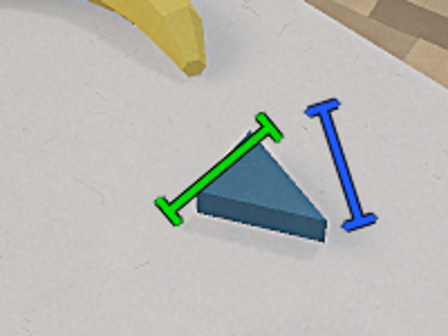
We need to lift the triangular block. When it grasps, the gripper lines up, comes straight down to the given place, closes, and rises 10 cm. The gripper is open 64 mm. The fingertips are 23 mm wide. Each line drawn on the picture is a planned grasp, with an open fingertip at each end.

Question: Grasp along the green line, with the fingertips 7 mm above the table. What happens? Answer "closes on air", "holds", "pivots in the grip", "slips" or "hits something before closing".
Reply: holds
